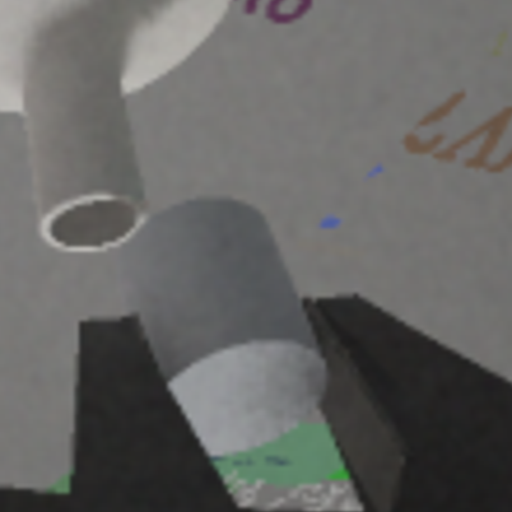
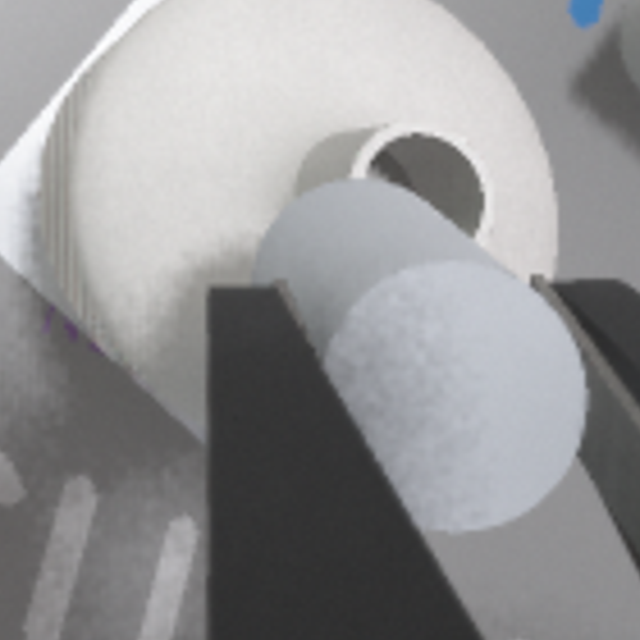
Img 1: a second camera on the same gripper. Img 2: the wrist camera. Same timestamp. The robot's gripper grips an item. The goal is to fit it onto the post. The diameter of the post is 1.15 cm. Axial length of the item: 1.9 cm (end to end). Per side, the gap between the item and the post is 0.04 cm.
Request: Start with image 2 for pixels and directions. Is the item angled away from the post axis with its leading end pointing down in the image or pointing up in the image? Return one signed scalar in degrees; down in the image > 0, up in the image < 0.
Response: -16
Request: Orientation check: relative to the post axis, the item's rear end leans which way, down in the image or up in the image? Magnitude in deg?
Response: down, 16°
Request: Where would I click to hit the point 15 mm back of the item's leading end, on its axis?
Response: (432, 371)
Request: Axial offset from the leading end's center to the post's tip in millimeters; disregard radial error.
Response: 8.2 mm
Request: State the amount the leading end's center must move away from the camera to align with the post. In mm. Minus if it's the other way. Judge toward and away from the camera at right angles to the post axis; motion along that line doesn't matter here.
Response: 7.4
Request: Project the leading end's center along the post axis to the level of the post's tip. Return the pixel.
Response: (330, 282)
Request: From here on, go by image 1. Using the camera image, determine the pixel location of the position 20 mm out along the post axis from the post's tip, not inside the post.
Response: (120, 398)
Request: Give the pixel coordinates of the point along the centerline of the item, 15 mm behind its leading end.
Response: (231, 370)
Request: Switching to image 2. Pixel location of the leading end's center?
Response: (359, 288)
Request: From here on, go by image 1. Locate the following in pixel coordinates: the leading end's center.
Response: (194, 256)
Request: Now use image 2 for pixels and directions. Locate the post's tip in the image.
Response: (423, 195)
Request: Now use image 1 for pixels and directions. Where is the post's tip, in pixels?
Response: (94, 224)
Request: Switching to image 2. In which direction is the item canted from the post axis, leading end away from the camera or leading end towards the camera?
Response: towards
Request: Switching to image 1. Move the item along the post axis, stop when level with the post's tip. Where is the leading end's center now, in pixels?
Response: (179, 187)
